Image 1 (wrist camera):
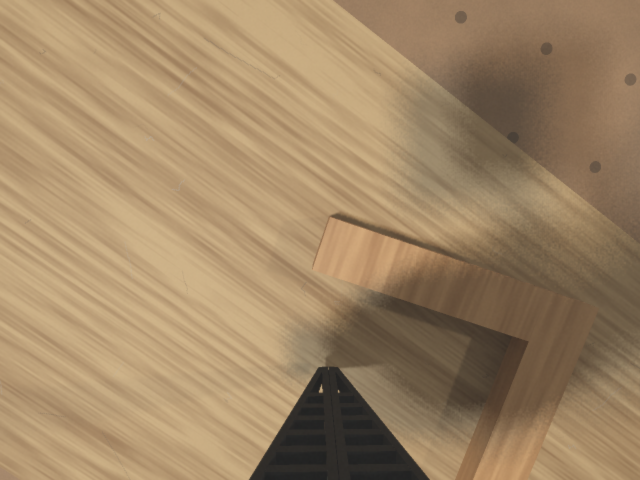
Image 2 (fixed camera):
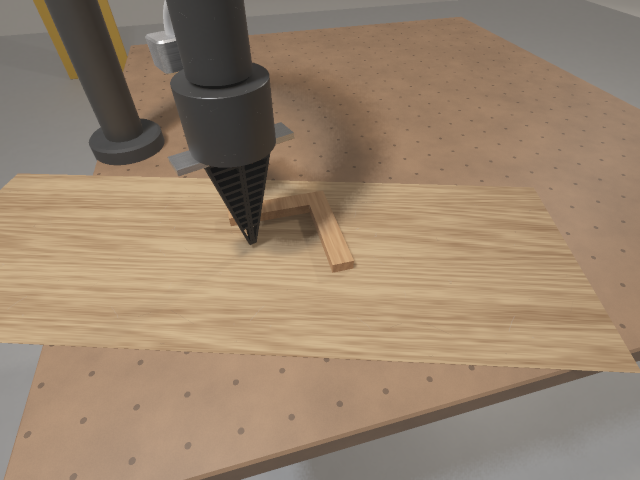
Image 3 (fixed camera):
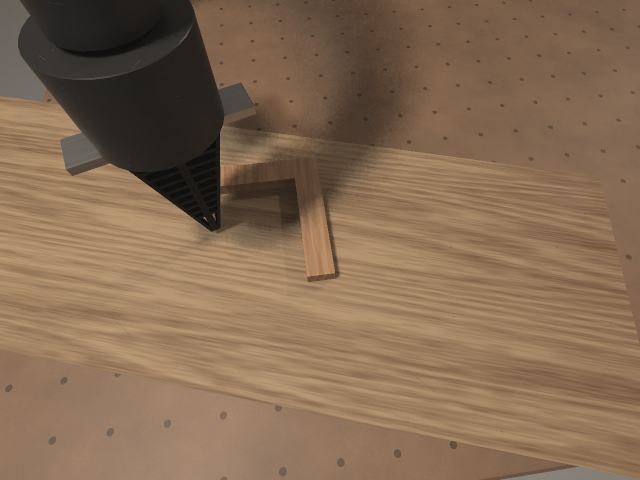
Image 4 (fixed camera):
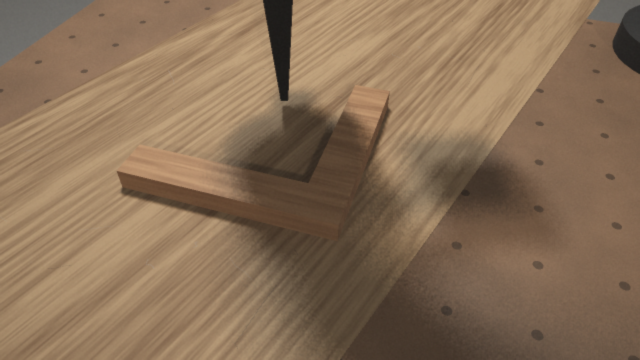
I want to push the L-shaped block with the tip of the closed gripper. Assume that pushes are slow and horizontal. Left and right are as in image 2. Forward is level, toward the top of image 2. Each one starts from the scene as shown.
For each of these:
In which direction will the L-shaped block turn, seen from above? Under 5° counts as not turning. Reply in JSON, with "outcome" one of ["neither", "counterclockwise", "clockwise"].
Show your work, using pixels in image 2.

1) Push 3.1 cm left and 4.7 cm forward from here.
Center of mass: (300, 219)
Path: (252, 242) to (229, 211)
Looking along the push, its line passes 5.8 cm left of the center of mass.
Pushing on the left turns it clockwise.
Answer: {"outcome": "clockwise"}

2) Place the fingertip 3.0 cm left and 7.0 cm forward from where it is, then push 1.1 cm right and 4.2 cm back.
Center of mass: (300, 219)
Path: (233, 197) to (237, 222)
Looking along the push, its line passes 6.5 cm right of the center of mass.
Pushing on the right turns it counterclockwise.
Answer: {"outcome": "counterclockwise"}
